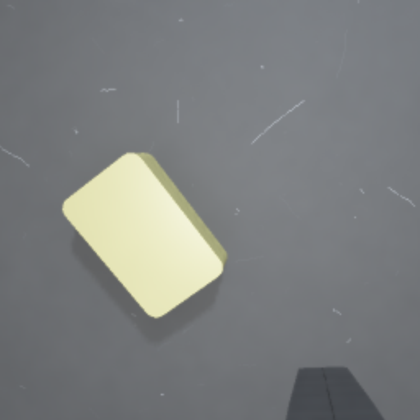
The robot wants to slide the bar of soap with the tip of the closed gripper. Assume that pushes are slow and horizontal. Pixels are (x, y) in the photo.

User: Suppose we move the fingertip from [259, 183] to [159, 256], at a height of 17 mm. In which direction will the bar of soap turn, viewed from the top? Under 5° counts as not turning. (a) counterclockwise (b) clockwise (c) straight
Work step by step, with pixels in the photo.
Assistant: In the photo, it goes mostly left.
The center of mass is at [150, 234].
The push's line passes below the center of mass.
Pushing left, below the center of mass, turns it clockwise.
Answer: b
